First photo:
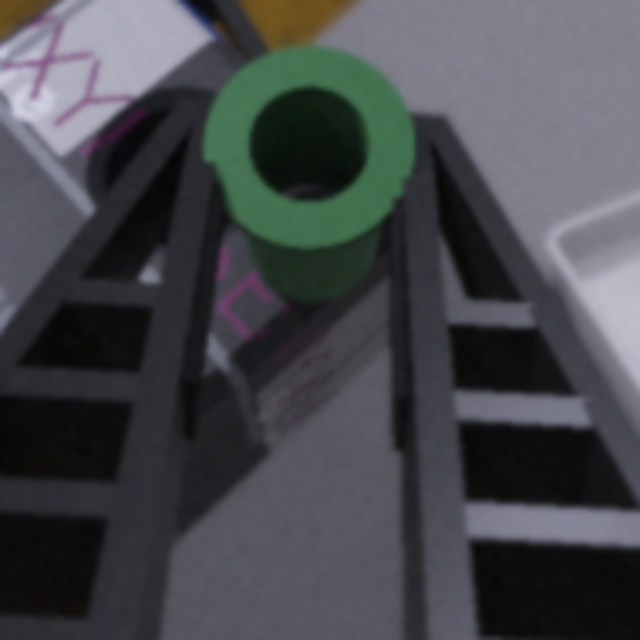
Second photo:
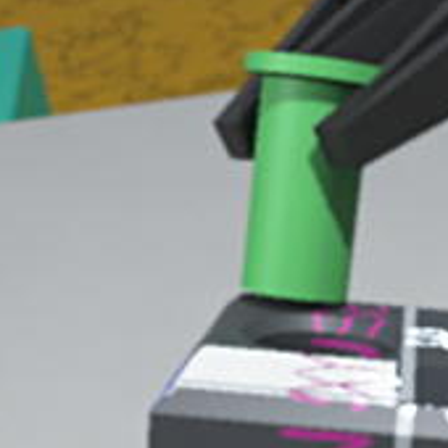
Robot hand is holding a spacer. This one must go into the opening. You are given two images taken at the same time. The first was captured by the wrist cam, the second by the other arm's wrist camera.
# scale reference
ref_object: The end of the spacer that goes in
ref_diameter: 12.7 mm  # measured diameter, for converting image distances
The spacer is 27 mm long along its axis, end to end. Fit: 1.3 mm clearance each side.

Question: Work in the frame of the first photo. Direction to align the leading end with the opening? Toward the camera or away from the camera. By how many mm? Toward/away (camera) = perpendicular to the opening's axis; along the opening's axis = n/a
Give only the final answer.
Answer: 10.7 mm away
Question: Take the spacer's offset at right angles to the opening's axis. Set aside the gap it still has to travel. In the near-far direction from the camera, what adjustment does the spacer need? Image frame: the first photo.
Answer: Move it farther from the camera.
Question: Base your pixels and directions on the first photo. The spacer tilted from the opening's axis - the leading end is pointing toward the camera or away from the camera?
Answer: Away
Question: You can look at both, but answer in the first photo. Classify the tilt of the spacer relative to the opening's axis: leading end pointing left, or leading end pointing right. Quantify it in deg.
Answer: 1.1° left
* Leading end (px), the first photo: (312, 235)
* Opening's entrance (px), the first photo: (176, 168)
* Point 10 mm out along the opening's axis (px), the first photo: (163, 123)
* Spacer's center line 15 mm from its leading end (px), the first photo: (310, 187)
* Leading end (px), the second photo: (294, 292)
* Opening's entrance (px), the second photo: (325, 335)
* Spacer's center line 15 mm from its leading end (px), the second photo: (308, 165)
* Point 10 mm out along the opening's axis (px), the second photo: (331, 242)
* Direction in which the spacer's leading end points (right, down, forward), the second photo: [-0.13, 0.98, 0.16]
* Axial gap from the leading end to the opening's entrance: 1.1 mm
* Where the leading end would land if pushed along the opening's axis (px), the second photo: (293, 302)
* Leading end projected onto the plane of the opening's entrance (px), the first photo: (312, 239)
